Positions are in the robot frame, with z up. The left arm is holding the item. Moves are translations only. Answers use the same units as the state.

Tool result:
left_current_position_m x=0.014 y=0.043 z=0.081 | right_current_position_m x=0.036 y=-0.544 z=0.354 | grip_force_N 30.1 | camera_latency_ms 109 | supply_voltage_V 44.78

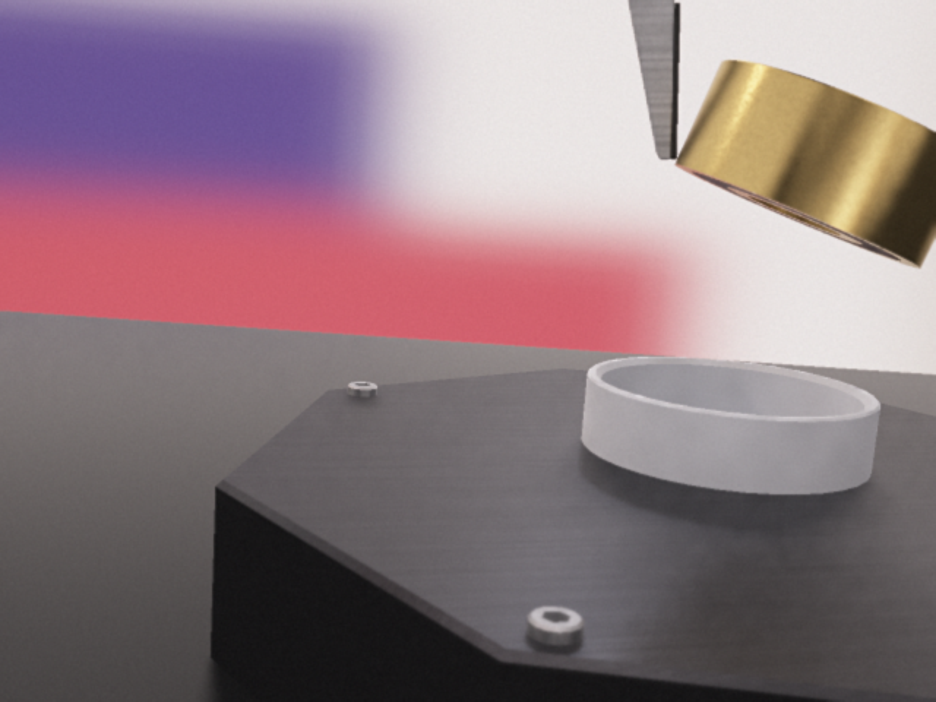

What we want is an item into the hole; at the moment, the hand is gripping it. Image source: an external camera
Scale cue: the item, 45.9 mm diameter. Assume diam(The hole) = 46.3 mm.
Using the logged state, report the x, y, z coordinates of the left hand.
x=0.014 y=0.043 z=0.081
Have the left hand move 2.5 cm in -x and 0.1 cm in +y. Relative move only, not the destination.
x=-0.025 y=0.001 z=0.000
